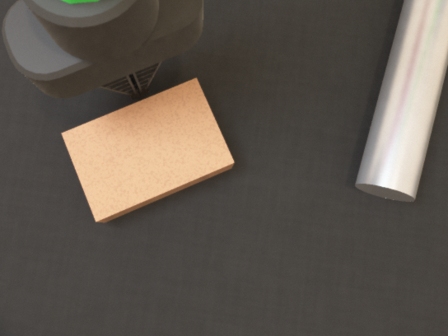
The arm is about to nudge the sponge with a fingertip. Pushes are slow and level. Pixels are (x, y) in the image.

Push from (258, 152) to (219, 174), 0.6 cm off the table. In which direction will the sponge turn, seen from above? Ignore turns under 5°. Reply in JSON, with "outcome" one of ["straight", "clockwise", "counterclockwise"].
{"outcome": "clockwise"}
